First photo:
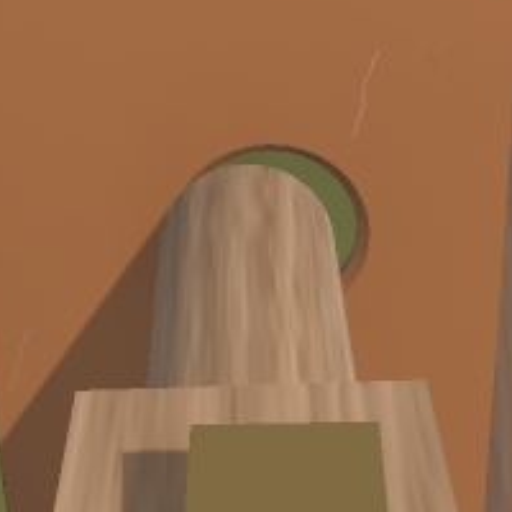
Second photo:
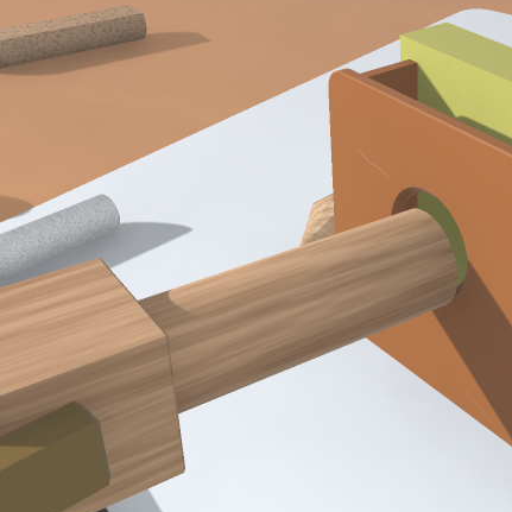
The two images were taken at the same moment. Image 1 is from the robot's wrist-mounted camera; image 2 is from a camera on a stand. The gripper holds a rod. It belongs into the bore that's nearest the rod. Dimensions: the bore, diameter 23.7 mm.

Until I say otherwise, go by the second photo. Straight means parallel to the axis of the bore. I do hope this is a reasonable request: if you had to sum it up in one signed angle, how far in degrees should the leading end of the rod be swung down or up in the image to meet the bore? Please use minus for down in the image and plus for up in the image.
+3°

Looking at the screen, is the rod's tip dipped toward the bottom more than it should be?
Yes

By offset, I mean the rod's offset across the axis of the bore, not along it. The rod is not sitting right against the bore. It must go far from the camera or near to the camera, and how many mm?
Near to the camera, by 1 mm.

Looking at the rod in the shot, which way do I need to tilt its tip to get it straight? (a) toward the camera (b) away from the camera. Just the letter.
b

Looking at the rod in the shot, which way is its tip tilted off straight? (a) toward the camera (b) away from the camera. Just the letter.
a

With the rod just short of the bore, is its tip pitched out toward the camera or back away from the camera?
Out toward the camera

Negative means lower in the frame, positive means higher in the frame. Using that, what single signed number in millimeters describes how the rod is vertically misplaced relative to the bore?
-3 mm
